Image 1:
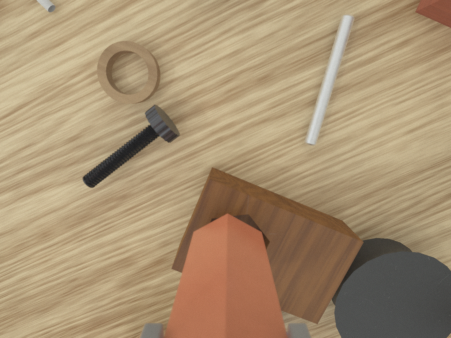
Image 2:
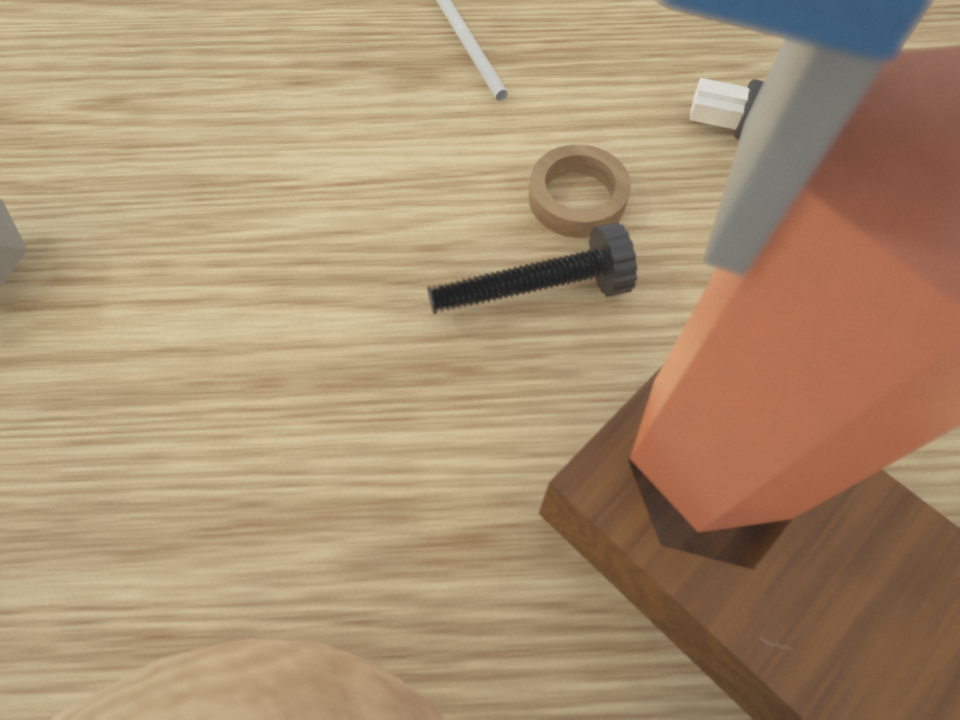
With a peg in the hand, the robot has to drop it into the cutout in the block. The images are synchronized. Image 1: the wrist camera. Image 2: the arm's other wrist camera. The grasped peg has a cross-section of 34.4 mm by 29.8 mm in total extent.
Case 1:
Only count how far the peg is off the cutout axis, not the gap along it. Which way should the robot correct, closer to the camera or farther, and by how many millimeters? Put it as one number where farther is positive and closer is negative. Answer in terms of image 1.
+3 mm
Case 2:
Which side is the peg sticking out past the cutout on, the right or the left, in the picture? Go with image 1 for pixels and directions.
left
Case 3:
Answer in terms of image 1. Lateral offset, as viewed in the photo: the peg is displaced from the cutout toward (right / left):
Left
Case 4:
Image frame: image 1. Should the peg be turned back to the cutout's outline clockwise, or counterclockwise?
clockwise
